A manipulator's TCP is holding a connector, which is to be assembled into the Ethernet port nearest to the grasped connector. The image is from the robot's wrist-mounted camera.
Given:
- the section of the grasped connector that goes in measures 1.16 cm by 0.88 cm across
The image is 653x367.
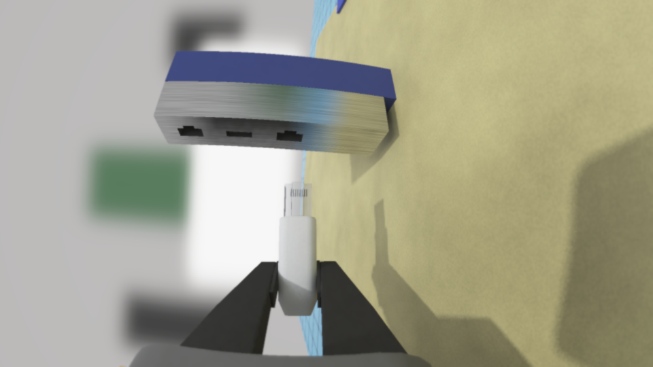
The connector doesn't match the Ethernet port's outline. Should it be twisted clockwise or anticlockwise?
clockwise
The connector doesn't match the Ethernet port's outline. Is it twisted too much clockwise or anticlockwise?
anticlockwise
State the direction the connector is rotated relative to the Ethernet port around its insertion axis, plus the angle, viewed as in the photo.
counterclockwise, 10°
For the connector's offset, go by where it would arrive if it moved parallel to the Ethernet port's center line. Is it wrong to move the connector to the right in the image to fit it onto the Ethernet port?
Yes
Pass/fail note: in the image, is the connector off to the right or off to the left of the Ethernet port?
Off to the right
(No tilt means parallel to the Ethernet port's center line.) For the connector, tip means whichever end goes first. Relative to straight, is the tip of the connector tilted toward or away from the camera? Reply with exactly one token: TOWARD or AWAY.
TOWARD
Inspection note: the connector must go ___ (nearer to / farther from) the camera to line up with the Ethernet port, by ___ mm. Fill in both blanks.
Nearer to, 1 mm
